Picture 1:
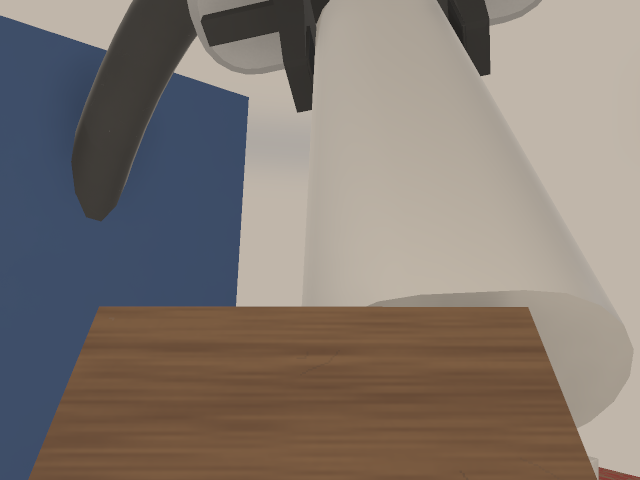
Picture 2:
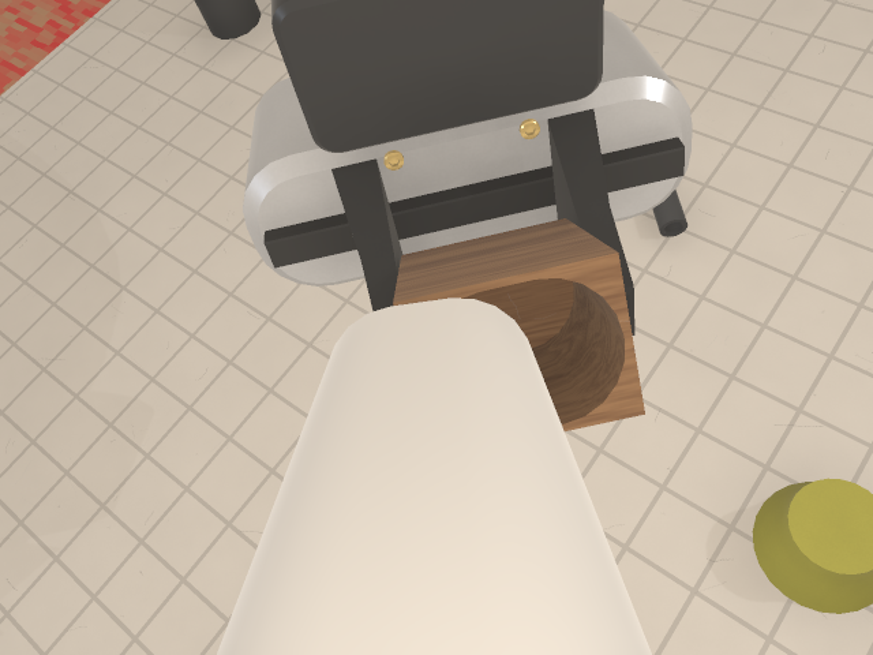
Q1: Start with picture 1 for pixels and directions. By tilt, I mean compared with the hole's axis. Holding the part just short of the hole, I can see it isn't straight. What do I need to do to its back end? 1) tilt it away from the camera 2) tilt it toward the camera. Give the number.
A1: 2
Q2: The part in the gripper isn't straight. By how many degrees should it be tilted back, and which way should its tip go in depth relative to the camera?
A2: 2°, tip away from the camera
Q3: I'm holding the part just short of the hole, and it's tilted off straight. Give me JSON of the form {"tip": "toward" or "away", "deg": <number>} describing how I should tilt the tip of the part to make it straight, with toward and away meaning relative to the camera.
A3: {"tip": "away", "deg": 2}
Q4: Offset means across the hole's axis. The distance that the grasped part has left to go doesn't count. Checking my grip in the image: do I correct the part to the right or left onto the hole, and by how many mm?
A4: Left, 16.1 mm
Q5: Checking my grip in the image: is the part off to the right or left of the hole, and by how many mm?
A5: Right, 16.1 mm
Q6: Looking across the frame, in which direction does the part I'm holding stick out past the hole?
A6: To the right.
